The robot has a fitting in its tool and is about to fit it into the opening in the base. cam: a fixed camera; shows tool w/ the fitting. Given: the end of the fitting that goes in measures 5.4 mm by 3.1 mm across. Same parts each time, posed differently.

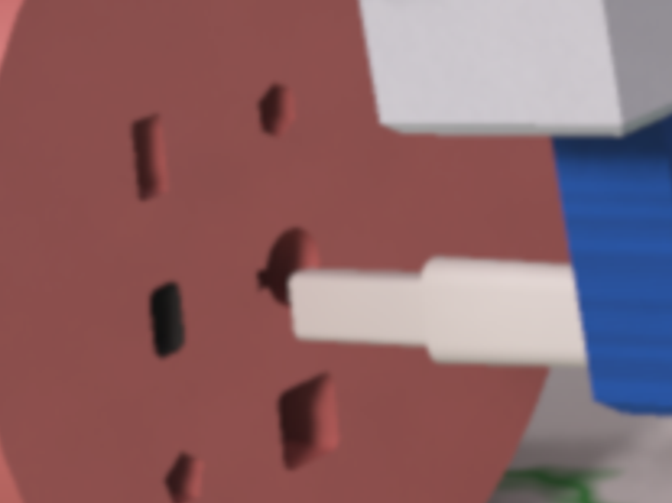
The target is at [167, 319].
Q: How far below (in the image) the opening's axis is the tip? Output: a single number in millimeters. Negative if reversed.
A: -2.9
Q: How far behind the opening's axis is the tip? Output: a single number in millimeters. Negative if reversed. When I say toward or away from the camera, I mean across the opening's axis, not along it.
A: -1.2
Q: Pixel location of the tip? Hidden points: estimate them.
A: [304, 303]

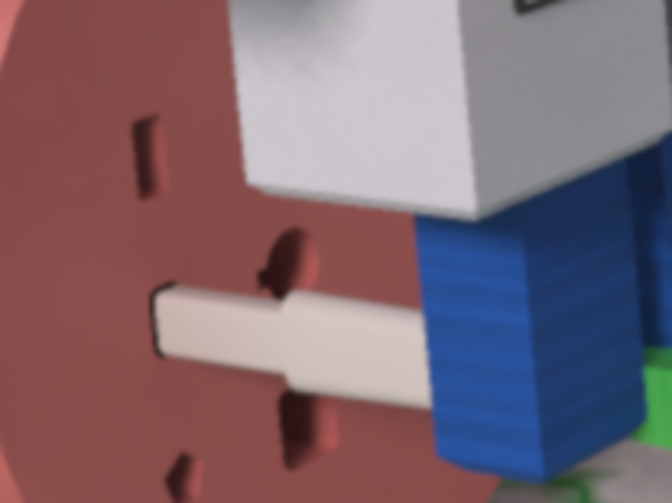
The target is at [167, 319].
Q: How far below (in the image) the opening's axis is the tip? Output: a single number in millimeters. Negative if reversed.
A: 0.0
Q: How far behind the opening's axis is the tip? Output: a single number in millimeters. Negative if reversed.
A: 0.0
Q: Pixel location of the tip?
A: [169, 320]

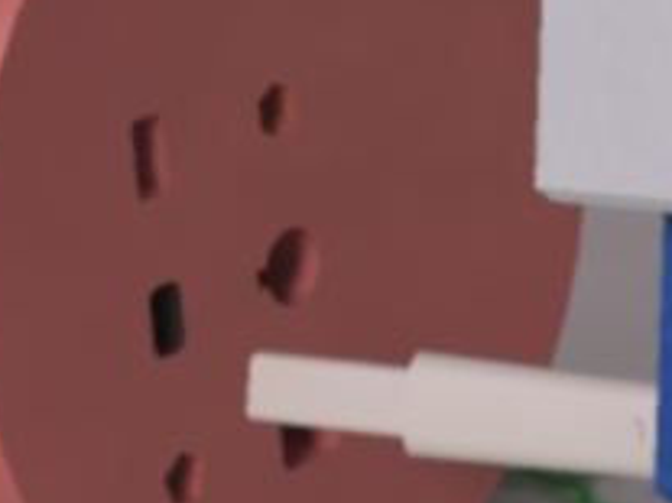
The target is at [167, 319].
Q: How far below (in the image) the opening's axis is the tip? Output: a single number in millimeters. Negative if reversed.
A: 4.0
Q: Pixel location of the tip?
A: [257, 384]

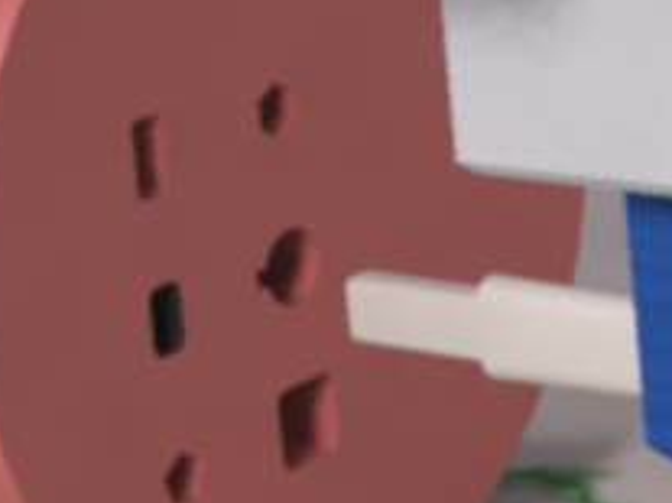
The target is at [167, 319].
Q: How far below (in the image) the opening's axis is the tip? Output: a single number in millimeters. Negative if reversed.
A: -3.4
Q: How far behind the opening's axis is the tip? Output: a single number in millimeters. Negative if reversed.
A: 1.6
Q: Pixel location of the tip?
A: [361, 305]

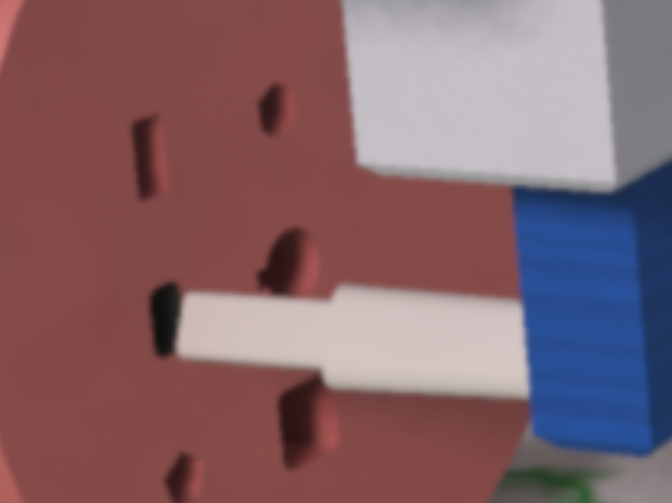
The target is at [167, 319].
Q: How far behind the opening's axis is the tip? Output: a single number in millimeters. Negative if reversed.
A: -2.8
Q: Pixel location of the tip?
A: [190, 326]

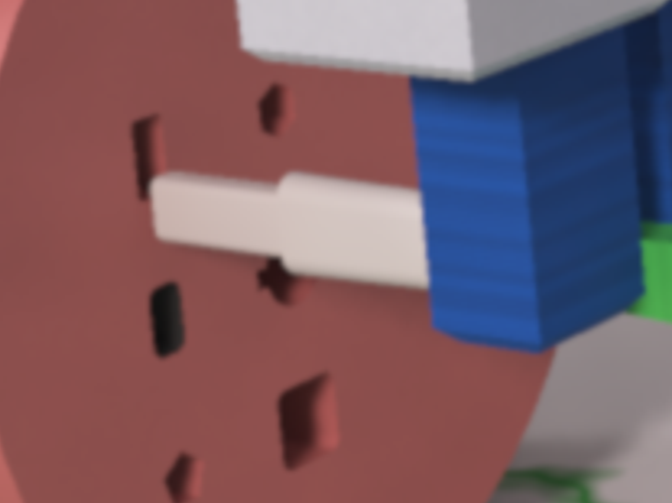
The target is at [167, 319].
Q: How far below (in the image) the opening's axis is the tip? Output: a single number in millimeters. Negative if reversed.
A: -9.1
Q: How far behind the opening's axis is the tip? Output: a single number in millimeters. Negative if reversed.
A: -2.8
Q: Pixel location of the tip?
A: [165, 205]

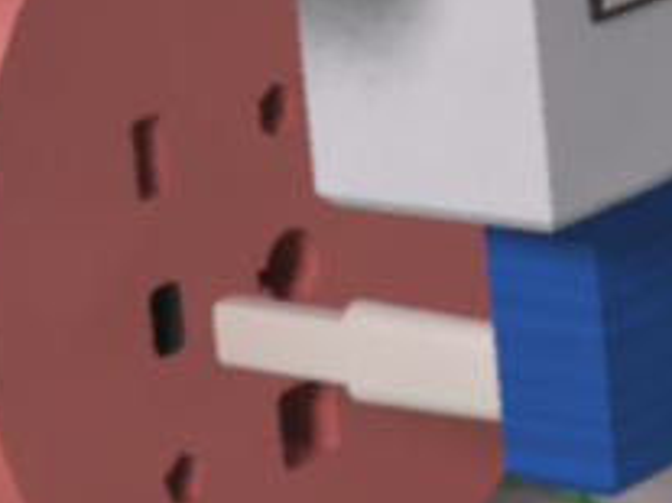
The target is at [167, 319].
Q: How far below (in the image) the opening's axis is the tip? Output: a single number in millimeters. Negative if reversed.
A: 0.0
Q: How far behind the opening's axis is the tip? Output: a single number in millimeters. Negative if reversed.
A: 0.0
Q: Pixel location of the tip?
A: [228, 329]

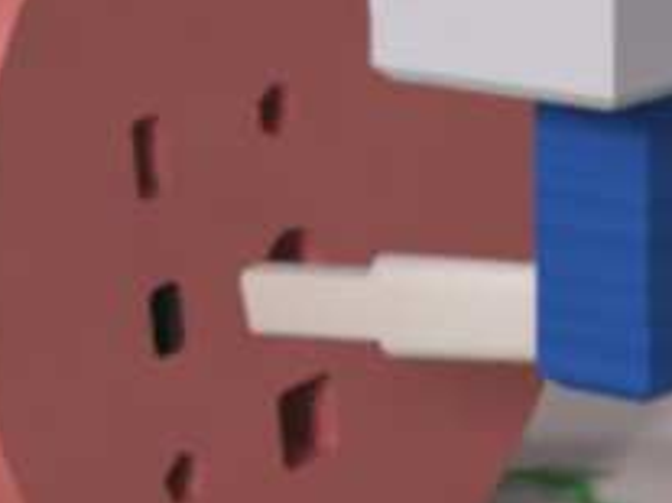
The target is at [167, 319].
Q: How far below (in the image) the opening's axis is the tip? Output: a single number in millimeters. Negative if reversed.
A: -2.8
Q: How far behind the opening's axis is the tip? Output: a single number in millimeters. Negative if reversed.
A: -1.3
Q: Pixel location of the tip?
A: [257, 297]
